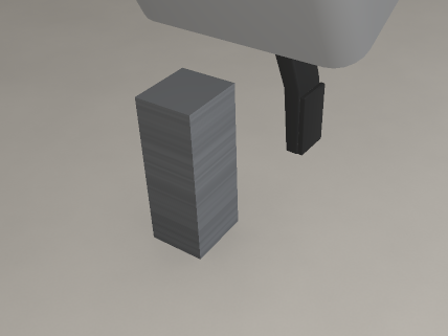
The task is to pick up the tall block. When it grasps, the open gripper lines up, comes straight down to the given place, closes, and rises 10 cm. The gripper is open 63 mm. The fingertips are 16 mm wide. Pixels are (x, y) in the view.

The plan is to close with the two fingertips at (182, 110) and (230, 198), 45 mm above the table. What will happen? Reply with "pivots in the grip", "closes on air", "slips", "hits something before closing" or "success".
success
